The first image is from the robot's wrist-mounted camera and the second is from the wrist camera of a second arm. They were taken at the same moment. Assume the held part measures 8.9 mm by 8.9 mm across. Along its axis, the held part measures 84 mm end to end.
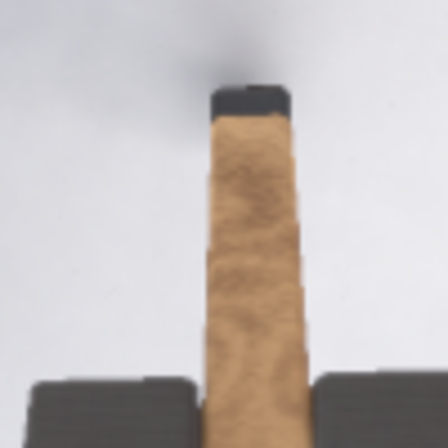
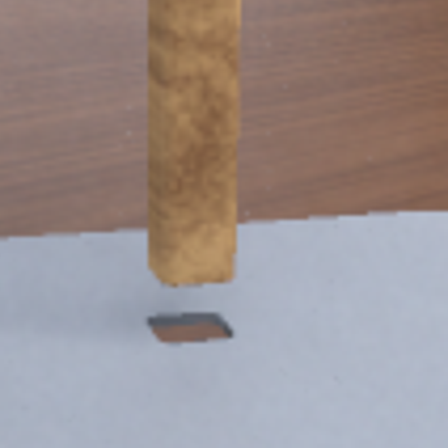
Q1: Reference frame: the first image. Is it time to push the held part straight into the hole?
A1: Yes. It's lined up and straight, so push it straight in.
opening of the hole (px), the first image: (251, 124)
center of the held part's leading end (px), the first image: (252, 152)
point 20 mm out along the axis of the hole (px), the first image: (253, 212)
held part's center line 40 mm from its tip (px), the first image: (256, 365)
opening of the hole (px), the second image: (190, 327)
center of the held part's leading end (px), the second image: (190, 272)
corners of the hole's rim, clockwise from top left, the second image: (142, 316), (217, 310), (239, 338), (161, 345)
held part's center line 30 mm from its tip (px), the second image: (193, 16)
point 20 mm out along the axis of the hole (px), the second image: (192, 163)
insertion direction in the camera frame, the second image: [-0.03, 0.98, 0.20]
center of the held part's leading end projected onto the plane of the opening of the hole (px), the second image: (190, 327)
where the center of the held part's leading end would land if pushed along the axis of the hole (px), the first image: (251, 124)
